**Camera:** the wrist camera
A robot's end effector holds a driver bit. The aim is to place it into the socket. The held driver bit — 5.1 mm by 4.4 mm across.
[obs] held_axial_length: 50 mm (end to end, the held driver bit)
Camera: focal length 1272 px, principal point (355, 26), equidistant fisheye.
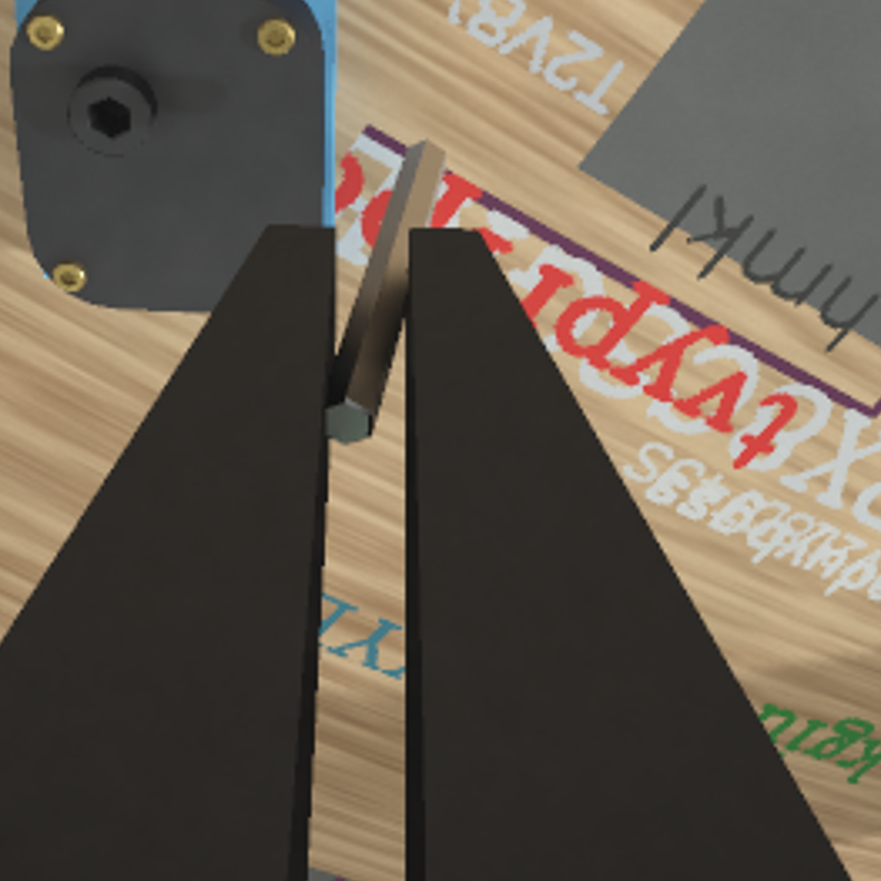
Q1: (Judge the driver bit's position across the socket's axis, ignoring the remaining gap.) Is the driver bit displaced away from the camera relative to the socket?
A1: No
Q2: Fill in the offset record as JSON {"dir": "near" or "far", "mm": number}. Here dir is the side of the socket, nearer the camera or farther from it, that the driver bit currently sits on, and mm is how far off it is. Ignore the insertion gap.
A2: {"dir": "near", "mm": 8.2}
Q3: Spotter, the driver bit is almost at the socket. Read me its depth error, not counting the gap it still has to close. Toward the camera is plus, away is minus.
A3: +8.2 mm
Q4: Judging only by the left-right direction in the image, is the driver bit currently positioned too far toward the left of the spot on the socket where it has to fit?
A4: No
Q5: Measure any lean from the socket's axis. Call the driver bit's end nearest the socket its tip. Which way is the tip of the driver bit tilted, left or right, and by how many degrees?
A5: Right, 9.1 degrees
